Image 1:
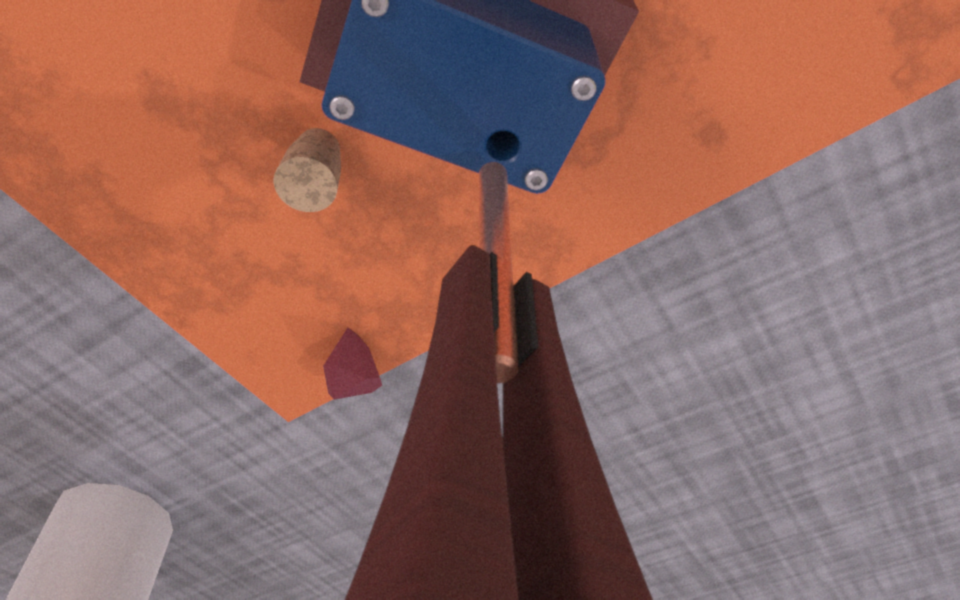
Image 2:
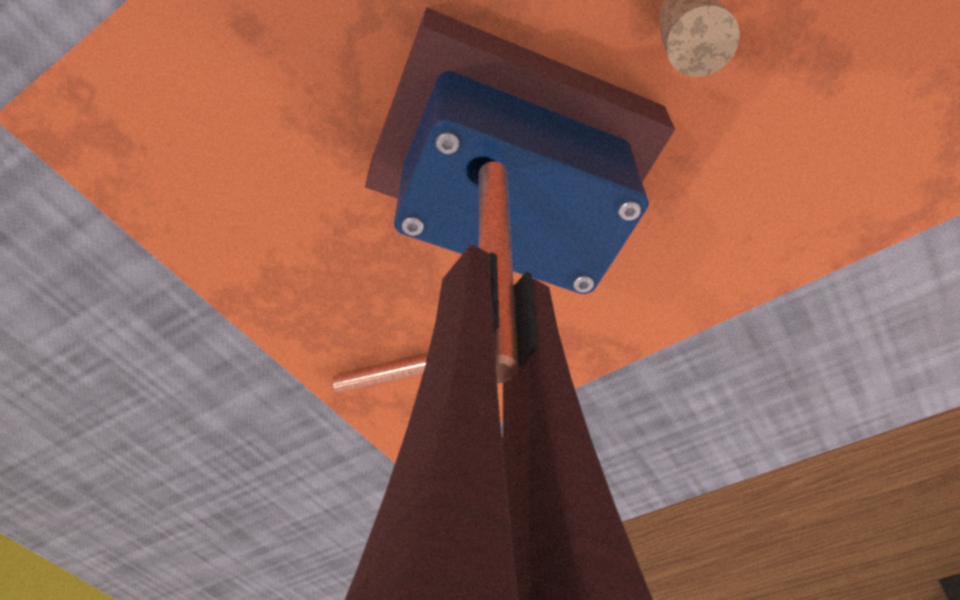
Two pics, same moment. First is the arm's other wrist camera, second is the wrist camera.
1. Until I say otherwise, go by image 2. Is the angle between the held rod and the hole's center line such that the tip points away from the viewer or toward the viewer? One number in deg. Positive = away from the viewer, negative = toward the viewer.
0
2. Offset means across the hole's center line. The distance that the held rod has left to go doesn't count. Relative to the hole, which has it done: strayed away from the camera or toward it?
toward
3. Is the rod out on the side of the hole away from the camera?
No
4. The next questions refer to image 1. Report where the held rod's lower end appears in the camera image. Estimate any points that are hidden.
(493, 172)
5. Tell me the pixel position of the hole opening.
(502, 147)
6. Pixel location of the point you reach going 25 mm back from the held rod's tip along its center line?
(494, 222)
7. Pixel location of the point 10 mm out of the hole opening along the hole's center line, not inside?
(503, 164)
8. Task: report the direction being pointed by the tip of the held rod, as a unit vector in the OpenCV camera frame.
[0.00, -0.63, 0.78]
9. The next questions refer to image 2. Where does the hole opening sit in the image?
(482, 172)
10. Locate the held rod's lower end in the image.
(493, 172)
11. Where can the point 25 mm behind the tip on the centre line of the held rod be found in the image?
(494, 222)
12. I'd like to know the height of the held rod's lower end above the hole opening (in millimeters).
7 mm
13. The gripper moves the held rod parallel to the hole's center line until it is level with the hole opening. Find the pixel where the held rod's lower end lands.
(492, 159)
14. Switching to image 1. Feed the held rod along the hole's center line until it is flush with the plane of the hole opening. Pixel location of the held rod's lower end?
(492, 159)
